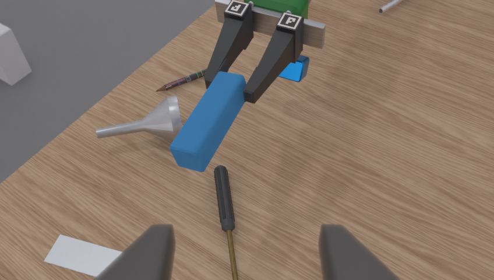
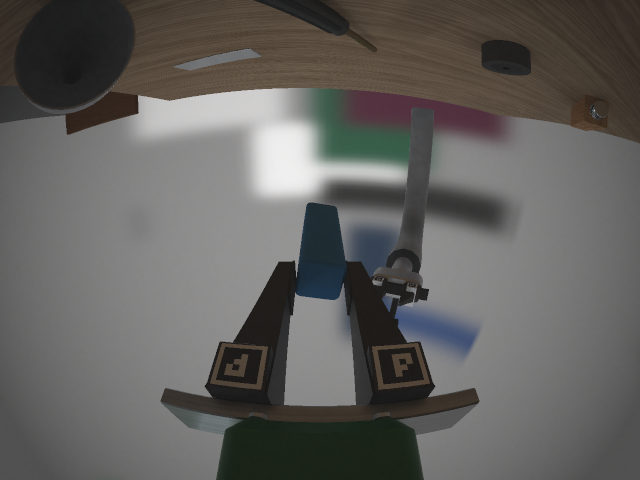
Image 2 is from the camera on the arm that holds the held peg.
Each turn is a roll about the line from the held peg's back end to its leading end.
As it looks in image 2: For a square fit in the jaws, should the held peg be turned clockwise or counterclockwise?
Counterclockwise
